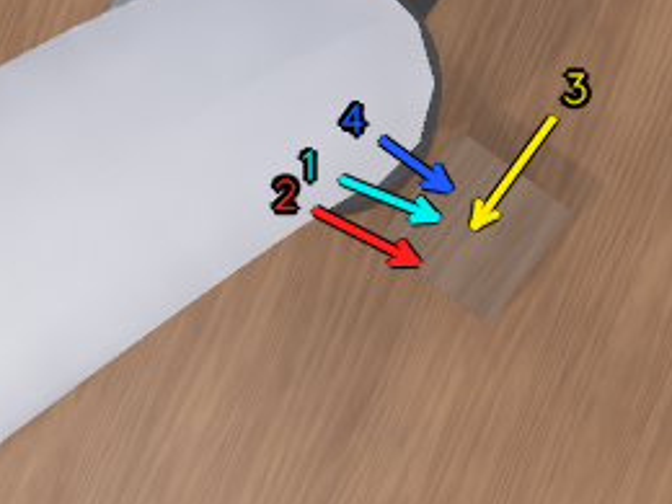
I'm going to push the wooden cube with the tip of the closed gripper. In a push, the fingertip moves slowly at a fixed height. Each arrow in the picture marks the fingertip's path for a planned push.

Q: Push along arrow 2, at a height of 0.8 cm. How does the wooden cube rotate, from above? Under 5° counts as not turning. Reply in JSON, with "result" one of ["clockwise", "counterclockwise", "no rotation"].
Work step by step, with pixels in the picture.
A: The push goes from (316, 211) to (415, 261).
In the picture, it goes mostly right.
The center of mass is at (472, 229).
The push's line passes below the center of mass.
Pushing right, below the center of mass, turns it counterclockwise.
Answer: {"result": "counterclockwise"}
